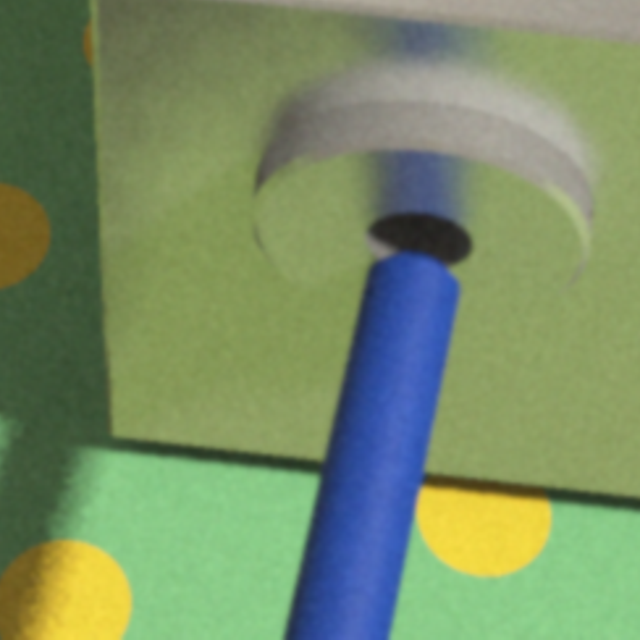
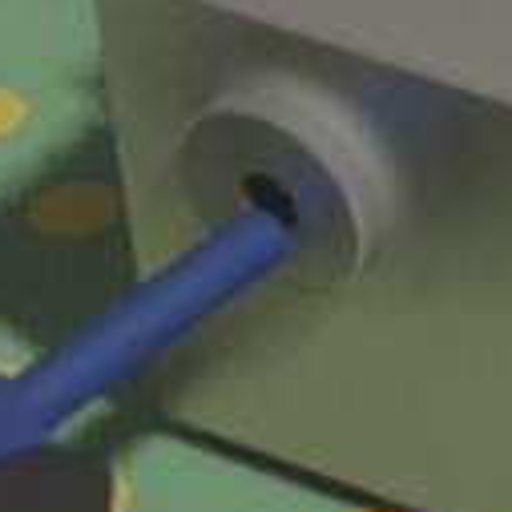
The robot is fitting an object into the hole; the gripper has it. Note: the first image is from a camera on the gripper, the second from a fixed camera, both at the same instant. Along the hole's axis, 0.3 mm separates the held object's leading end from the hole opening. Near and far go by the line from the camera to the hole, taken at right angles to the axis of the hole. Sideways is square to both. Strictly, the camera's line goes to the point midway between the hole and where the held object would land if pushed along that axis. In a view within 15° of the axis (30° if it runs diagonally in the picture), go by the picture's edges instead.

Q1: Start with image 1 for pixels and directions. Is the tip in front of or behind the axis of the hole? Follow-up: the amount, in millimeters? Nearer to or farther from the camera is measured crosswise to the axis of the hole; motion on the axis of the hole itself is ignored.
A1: Behind, 2 mm
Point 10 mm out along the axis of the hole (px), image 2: [189, 272]
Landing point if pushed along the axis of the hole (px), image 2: [272, 228]
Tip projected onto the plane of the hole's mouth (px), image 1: [416, 266]

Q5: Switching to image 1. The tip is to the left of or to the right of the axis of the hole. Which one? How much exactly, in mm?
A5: 0 mm
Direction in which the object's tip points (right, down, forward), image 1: [0.21, -0.75, 0.63]
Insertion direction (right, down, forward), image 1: [0.11, -0.76, 0.64]
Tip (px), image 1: [415, 271]
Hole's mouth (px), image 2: [268, 203]
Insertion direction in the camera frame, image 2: [0.43, -0.57, 0.70]
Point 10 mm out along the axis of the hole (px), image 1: [402, 417]
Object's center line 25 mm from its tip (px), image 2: [38, 399]
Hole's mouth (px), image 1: [419, 241]
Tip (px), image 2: [269, 230]

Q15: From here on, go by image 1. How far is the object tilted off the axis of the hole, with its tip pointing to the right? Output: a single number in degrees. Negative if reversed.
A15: 6

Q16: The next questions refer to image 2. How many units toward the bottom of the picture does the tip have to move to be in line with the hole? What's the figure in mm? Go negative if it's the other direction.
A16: -2

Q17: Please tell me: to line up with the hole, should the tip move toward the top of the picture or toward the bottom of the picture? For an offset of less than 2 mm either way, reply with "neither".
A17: neither
